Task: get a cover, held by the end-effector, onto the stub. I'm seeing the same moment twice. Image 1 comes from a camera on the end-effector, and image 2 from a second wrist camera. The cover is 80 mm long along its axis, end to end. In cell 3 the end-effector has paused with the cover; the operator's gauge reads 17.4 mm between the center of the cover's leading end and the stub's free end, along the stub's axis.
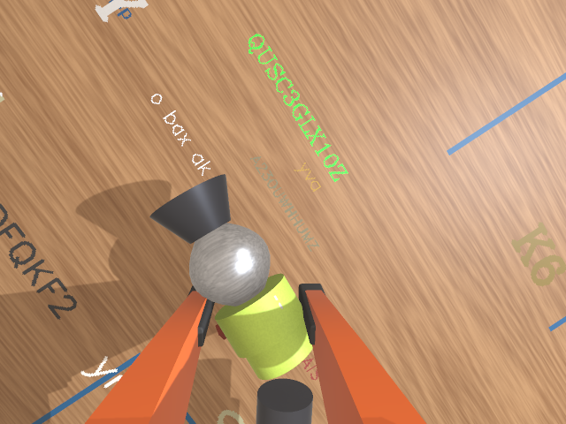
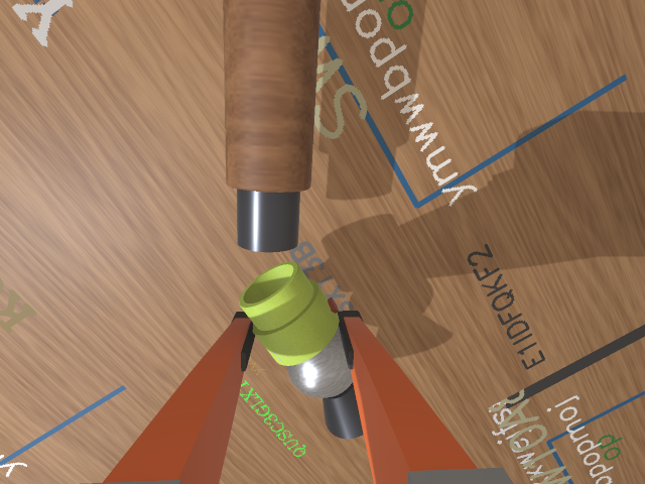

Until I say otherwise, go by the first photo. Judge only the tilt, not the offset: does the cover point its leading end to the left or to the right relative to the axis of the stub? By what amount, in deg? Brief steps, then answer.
Leading end at [286, 356]
50 mm back along its center line: [225, 256]
If it were straight, that would be at [292, 240]
The difference has a component of 66.3 px to the left
At about 2.39 px/mm, that's 66.3 / 2.39 = 27.7 mm
Its back end leans asin(27.7 / 50) = 34° that way, so its leading end points to the right
So: Right, 34°
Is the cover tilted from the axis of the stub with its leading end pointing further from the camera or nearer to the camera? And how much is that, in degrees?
Nearer, 1°
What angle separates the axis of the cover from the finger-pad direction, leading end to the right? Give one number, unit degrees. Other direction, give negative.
31
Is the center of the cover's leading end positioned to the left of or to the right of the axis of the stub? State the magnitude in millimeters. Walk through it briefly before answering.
Leading end at [286, 356], stub at [285, 394]
Gap along the axis ≈ 17.4 mm
Pushed straight on, it lands at [284, 394]
Its miss has a component of 0.9 px to the left
Scale that way ≈ 2.31 px/mm
Offset = 0.9 / 2.31 = 0.4 mm
So: Left, 0.4 mm
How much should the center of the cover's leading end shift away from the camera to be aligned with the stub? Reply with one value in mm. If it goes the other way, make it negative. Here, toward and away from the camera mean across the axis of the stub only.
0.4
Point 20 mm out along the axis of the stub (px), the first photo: [287, 349]
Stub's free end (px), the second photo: [268, 242]
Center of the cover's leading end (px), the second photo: [268, 283]
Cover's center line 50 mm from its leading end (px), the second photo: [326, 363]
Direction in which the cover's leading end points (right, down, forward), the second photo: [-0.49, -0.80, -0.36]
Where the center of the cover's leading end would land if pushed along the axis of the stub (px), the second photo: [269, 243]
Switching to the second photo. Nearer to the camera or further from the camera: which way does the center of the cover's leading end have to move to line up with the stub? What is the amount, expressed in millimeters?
Further, 0.4 mm
